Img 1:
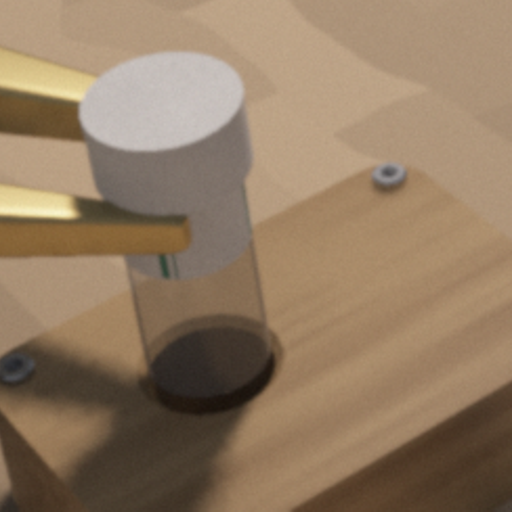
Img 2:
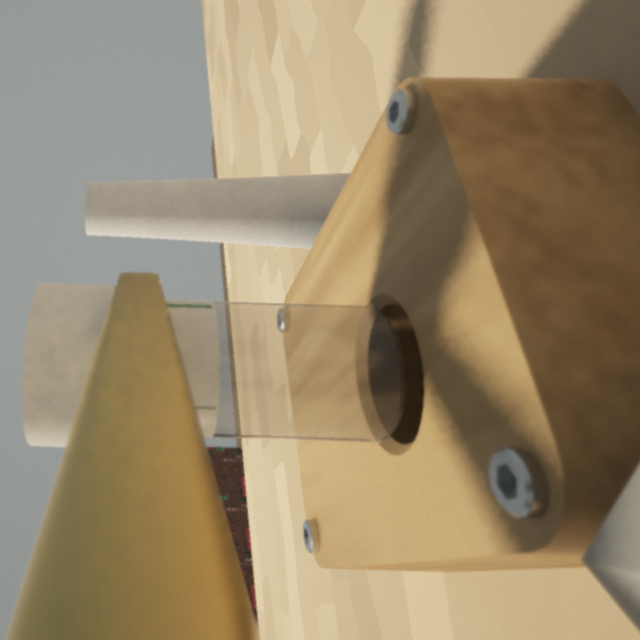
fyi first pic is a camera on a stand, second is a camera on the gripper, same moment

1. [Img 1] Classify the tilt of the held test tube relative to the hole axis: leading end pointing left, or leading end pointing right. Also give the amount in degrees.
0°
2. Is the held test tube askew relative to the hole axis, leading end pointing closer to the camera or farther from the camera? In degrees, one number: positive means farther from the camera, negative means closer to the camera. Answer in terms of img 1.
1
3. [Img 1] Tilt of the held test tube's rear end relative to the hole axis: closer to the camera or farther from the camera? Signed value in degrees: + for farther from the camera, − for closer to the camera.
-1
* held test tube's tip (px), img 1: (209, 357)
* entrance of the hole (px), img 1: (210, 363)
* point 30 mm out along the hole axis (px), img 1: (182, 210)
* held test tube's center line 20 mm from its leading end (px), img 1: (190, 257)
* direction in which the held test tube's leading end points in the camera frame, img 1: [0.08, 0.82, 0.56]
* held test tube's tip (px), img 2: (377, 372)
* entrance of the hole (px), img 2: (385, 372)
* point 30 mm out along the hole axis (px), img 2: (176, 367)
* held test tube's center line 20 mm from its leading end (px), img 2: (238, 368)
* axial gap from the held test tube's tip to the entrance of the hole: 1 mm
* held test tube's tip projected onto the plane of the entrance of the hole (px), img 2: (385, 372)
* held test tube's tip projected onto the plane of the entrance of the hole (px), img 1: (210, 362)
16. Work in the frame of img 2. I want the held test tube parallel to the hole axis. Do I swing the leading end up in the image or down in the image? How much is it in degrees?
1° up
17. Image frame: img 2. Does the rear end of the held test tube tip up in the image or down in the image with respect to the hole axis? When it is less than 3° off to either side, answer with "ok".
ok
